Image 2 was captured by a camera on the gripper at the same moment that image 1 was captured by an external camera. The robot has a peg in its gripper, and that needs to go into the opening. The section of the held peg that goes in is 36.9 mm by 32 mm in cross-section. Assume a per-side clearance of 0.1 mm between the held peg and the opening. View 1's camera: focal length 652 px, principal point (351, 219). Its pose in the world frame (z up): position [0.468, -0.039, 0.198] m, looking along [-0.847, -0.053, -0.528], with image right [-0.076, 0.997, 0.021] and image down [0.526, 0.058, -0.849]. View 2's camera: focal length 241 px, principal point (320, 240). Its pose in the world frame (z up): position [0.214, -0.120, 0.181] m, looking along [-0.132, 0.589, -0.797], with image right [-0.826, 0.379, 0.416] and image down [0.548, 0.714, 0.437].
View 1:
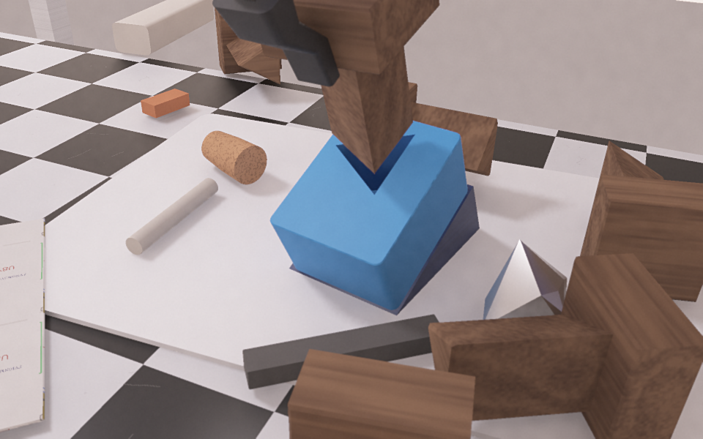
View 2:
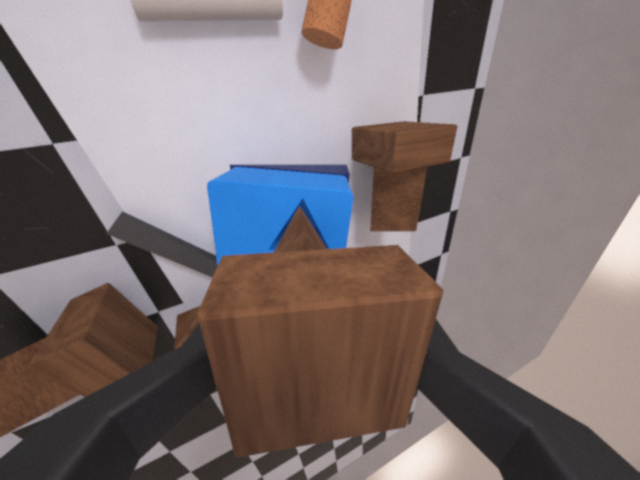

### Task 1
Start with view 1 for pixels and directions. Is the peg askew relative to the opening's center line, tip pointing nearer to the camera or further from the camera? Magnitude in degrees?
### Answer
nearer, 9 degrees
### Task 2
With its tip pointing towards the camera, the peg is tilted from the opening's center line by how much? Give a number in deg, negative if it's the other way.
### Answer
9
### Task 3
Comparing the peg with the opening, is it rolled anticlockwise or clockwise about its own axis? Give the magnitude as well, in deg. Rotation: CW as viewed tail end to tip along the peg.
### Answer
anticlockwise, 4 degrees
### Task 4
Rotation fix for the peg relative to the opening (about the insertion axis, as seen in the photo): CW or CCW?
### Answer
CW
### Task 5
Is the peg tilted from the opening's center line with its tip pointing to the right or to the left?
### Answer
left
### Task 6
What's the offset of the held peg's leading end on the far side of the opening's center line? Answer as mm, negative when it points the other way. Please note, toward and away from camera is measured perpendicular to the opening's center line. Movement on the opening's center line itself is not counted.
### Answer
-0.3
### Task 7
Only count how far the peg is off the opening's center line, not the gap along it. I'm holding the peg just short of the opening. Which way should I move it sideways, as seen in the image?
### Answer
Left.
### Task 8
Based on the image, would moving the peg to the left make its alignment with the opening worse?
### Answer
No
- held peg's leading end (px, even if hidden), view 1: (373, 144)
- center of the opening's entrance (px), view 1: (374, 157)
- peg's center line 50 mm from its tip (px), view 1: (355, 42)
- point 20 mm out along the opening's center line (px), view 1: (365, 126)
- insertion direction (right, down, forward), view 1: [0.22, 0.58, 0.78]
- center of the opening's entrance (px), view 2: (301, 235)
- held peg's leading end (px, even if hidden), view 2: (300, 243)
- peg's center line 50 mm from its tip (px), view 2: (312, 306)
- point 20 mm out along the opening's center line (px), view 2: (297, 253)
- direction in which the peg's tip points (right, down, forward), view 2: [-0.16, -0.42, 0.89]
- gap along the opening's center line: 8.5 mm
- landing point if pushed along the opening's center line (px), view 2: (301, 236)
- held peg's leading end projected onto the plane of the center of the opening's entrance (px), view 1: (377, 157)
